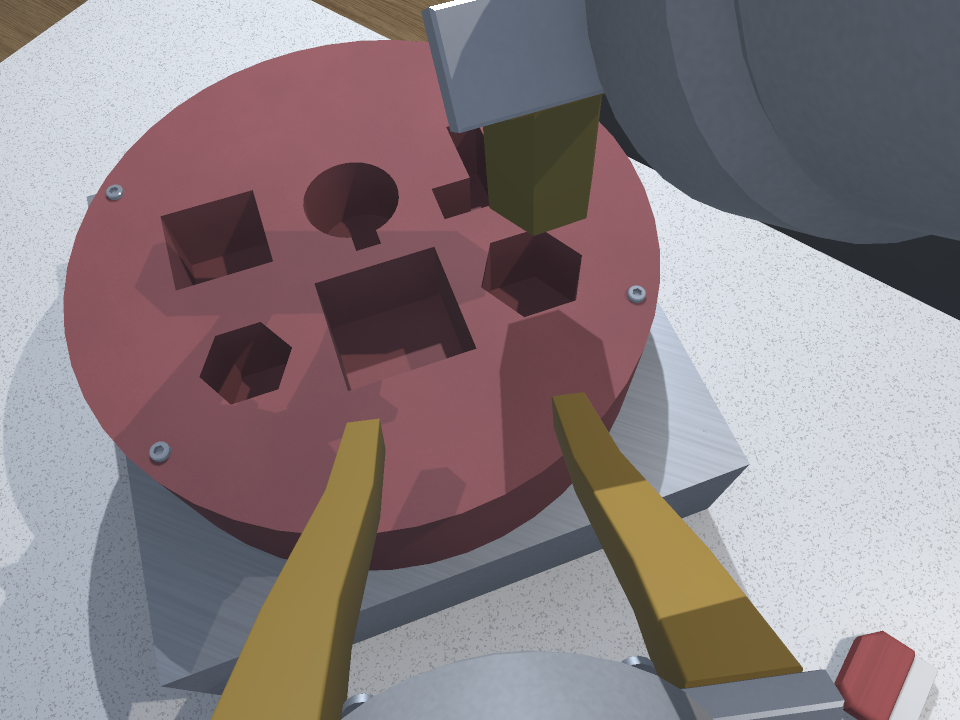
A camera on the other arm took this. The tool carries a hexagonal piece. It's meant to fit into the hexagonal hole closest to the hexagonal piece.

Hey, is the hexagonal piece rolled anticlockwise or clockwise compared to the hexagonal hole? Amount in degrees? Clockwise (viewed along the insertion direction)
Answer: 0.4° clockwise
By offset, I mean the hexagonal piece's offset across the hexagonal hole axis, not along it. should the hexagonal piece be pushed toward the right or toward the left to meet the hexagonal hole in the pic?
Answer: toward the left
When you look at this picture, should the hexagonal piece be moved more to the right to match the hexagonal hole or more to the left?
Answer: left
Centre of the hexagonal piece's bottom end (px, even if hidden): (541, 192)
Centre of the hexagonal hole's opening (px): (532, 271)
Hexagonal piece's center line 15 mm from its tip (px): (542, 158)
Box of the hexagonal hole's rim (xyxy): [482, 229, 581, 315]
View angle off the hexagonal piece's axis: 39.1°
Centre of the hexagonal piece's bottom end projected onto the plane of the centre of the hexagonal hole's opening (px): (534, 270)
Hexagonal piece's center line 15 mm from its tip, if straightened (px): (544, 158)
